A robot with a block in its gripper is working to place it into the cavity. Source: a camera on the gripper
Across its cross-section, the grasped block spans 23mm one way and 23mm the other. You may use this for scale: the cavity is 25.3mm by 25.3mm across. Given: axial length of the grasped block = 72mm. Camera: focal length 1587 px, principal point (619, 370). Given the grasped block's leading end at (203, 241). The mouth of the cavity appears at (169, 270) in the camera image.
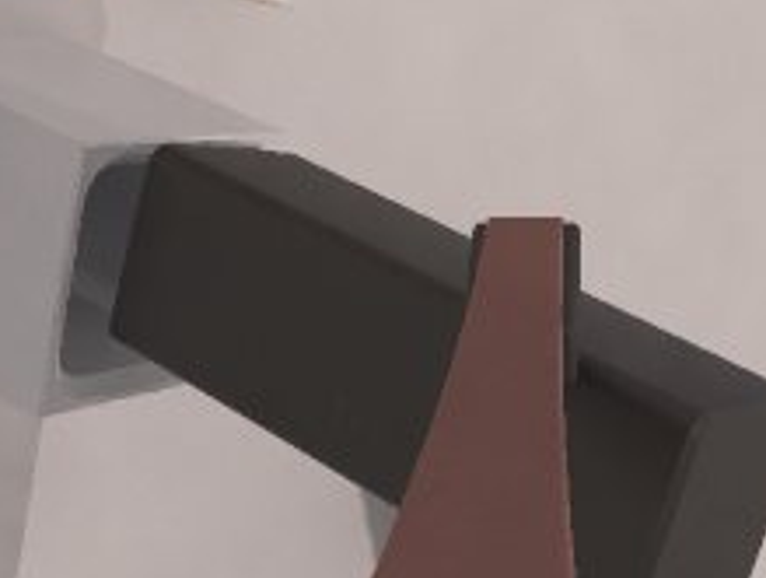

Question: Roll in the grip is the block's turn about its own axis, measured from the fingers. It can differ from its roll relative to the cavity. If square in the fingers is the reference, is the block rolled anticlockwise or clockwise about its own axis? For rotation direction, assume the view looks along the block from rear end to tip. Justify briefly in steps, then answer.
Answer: Across its tip, its midline runs from (181, 327) to (225, 153)
Square in the fingers, that would run from (218, 315) to (187, 162)
So it's rolled about 30° clockwise
=> clockwise
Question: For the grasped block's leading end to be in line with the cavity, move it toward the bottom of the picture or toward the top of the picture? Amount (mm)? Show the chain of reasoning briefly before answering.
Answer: Tip at (203, 241), cavity at (169, 270)
Gap along the axis ≈ 3.3 mm
Pushed straight in, it lands at (182, 231)
Its miss has a component of 40.2 px toward the top of the picture
Scale that way ≈ 8.72 px/mm
Offset = 40.2 / 8.72 = 4.6 mm
=> 4.6 mm down
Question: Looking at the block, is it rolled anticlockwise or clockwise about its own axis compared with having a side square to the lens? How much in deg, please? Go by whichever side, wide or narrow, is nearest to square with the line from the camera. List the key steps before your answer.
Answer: Across its tip, its midline runs from (181, 327) to (225, 153)
Square to the camera, that would run from (158, 323) to (248, 160)
So it's rolled about 20° anticlockwise
=> 20 degrees anticlockwise
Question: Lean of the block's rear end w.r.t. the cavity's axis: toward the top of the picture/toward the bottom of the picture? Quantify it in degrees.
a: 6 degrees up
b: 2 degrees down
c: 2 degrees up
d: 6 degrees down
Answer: b
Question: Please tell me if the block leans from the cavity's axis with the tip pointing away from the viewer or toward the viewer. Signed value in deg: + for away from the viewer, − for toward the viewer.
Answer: 4
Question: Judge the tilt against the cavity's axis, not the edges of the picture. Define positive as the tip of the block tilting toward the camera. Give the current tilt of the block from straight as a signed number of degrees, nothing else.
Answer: -4
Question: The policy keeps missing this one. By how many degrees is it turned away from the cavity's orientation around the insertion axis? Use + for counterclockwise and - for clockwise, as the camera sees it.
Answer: -4°
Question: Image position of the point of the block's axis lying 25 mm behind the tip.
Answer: (359, 325)
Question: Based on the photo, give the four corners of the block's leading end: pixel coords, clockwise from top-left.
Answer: (151, 147), (292, 158), (248, 324), (107, 331)
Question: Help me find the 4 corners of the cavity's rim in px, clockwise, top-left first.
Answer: (102, 171), (265, 160), (226, 354), (66, 388)
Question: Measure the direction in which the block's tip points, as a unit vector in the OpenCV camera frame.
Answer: [-0.79, -0.39, 0.47]
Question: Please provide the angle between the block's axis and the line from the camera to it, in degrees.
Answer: 47
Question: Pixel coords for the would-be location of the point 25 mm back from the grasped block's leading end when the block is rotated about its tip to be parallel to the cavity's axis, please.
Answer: (371, 322)
